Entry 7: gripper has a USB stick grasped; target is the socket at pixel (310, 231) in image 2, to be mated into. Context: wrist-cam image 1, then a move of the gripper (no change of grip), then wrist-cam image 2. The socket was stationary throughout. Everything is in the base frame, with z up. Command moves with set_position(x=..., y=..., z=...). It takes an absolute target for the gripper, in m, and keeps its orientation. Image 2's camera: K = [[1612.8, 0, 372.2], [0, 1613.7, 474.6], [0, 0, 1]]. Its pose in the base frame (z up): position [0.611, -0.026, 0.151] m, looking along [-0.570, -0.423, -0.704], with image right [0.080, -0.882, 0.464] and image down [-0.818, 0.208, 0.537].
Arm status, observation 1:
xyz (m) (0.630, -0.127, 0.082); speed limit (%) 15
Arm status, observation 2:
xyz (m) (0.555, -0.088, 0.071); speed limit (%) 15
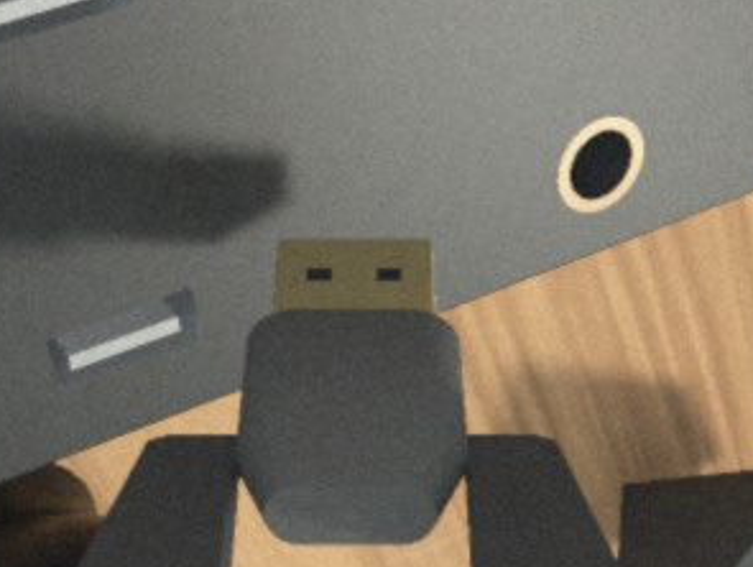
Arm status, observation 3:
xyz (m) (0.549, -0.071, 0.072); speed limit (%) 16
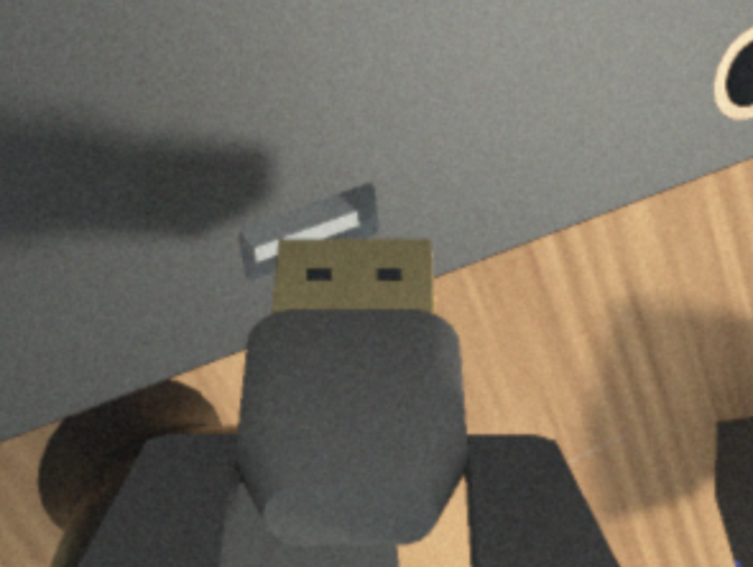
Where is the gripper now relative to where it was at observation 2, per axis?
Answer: (-0.006, 0.017, 0.001)
